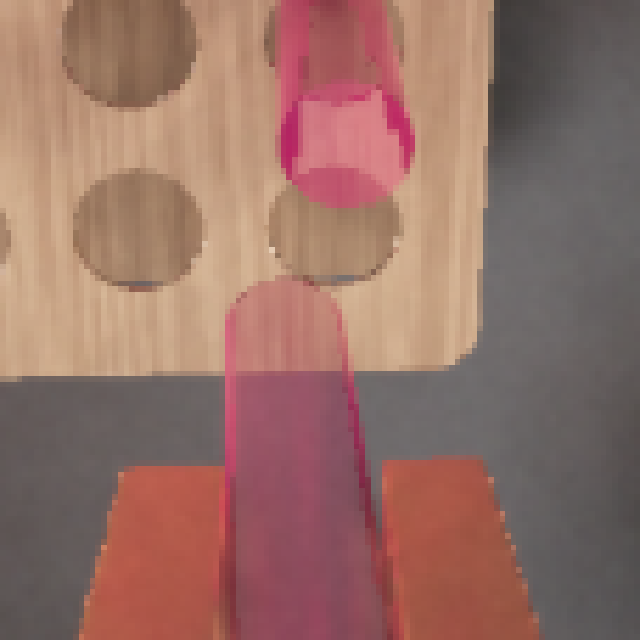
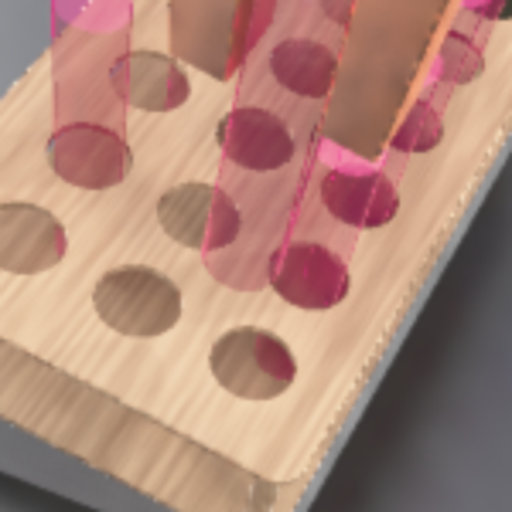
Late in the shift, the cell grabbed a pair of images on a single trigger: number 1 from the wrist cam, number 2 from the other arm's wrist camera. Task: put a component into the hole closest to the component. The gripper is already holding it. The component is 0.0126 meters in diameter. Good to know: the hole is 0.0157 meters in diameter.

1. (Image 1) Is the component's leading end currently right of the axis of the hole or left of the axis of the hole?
Left
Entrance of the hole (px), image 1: [334, 227]
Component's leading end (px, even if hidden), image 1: [284, 328]
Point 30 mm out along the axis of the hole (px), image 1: [344, 347]
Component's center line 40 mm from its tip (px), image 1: [303, 555]
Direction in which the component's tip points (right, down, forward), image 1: [-0.08, -0.54, 0.84]
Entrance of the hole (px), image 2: [253, 362]
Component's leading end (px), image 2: [240, 261]
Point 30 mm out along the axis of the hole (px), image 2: [281, 256]
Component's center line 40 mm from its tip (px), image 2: [292, 69]
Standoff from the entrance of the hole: 24.8 mm
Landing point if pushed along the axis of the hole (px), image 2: [221, 348]
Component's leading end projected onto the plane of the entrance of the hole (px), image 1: [283, 232]
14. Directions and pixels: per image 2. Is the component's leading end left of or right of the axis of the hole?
Left
